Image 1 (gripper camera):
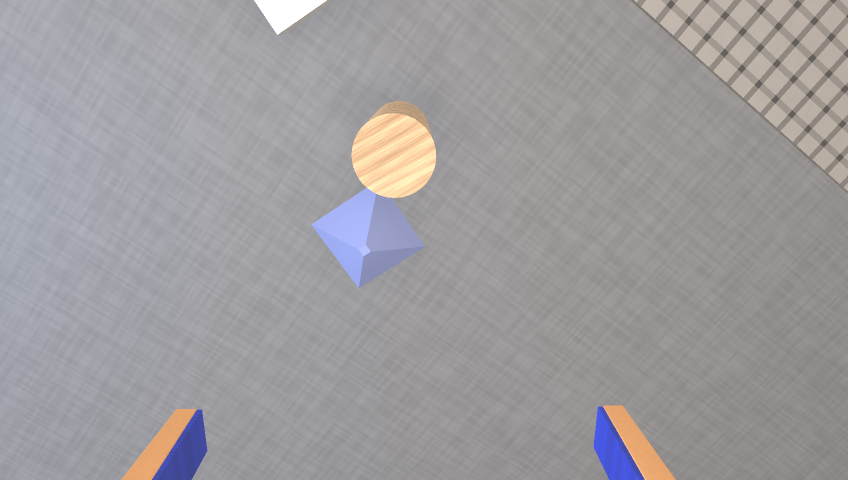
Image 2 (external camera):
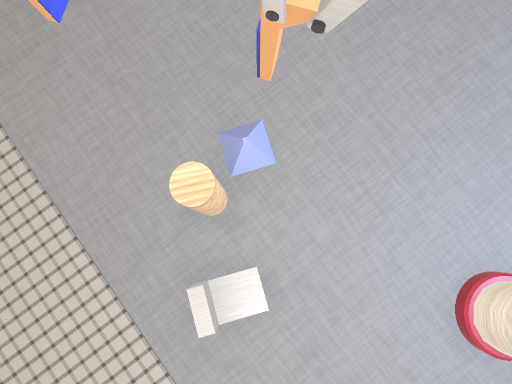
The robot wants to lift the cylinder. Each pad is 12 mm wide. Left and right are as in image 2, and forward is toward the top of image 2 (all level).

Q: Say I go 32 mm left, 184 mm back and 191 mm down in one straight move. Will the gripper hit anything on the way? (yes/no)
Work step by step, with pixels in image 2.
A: Path of the gripper's tip: (161, 38) to (177, 331)
Height above the table: 244 mm to 53 mm
Nothing is in the way.
Answer: no
